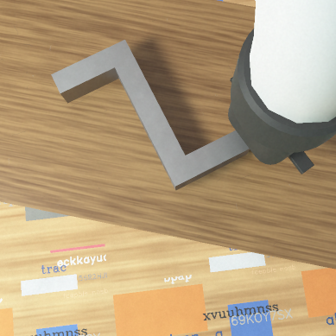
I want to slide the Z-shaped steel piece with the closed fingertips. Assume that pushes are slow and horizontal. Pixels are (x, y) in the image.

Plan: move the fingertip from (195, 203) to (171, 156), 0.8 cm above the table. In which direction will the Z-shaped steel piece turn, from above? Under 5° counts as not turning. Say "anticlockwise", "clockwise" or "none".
none
